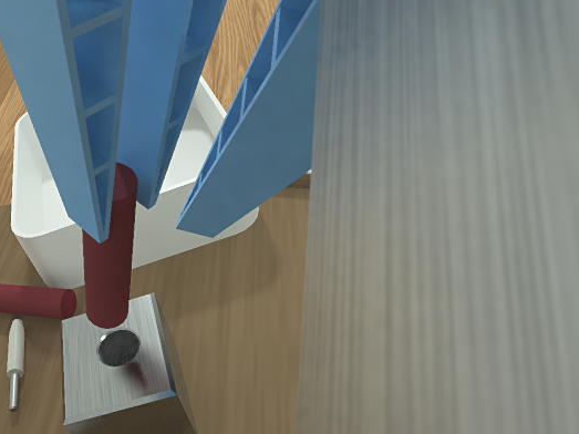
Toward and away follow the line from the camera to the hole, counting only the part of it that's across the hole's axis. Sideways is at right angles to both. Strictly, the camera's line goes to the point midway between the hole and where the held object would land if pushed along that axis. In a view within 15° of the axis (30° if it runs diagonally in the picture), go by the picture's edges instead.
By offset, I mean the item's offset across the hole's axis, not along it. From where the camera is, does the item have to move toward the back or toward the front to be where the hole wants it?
front
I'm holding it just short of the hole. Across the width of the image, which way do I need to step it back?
To the left.
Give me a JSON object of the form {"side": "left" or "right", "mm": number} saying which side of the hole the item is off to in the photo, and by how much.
{"side": "right", "mm": 2.6}
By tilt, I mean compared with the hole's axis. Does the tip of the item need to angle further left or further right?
Further right
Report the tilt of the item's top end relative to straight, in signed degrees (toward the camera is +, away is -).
+15°
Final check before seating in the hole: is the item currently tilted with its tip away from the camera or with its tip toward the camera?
It is tilted with its tip 15° away from the camera.
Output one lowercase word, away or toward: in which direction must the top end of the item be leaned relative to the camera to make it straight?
away
